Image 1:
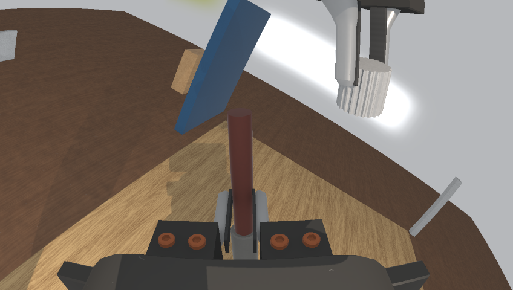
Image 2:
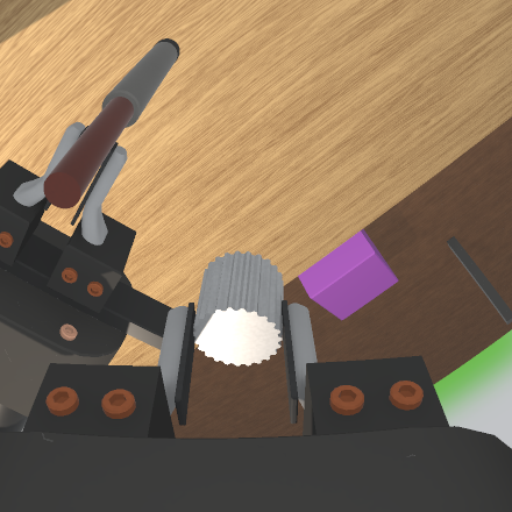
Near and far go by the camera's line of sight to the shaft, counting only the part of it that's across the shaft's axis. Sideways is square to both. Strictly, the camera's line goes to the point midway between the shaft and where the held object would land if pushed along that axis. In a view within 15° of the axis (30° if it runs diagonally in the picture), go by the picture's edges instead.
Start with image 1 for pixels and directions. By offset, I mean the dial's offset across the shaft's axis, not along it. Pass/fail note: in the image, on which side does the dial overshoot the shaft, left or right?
Right
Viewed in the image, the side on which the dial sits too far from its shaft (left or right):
Right
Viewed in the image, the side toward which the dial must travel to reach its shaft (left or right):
Left
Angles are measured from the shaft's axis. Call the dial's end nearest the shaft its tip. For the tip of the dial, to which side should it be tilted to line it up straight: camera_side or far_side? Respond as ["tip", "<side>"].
["tip", "camera_side"]
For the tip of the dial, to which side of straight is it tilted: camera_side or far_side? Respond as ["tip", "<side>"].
["tip", "far_side"]
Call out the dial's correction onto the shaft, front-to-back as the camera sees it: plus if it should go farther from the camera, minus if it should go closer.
-11 mm
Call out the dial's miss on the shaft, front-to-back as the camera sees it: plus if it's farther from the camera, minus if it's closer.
+11 mm
